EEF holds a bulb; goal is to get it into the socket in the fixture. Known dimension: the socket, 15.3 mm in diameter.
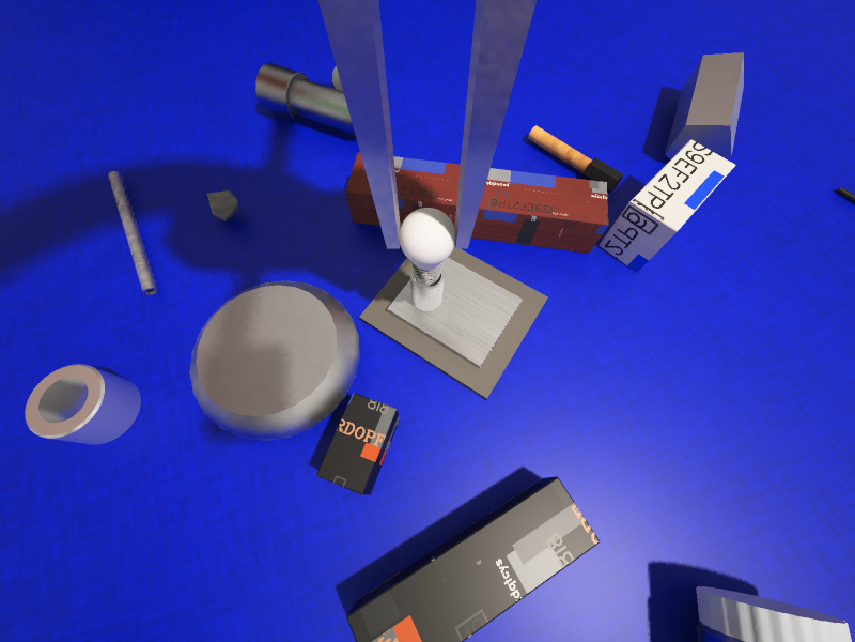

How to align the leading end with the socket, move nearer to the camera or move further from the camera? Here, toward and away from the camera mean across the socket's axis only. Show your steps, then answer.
Leading end at (426, 272), socket at (427, 274)
Gap along the axis ≈ 15.6 mm
Pushed straight in, it lands at (426, 287)
Its miss has a component of 13.2 px nearer to the camera
Scale that way ≈ 1.65 px/mm
Offset = 13.2 / 1.65 = 8.0 mm
=> Further

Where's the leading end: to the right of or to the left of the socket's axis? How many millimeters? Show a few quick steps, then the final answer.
Leading end at (426, 272), socket at (427, 274)
Gap along the axis ≈ 15.6 mm
Pushed straight in, it lands at (426, 287)
Its miss has a component of 0.3 px to the left
Scale that way ≈ 1.89 px/mm
Offset = 0.3 / 1.89 = 0.2 mm
=> 0.2 mm left

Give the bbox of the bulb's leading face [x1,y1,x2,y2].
[413, 260, 440, 284]

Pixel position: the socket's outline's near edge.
(427, 287)

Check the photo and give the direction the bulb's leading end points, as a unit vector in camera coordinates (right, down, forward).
[-0.01, 0.39, 0.92]

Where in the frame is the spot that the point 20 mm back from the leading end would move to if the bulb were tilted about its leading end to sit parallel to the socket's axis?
(427, 248)

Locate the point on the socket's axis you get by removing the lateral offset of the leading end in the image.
(427, 258)
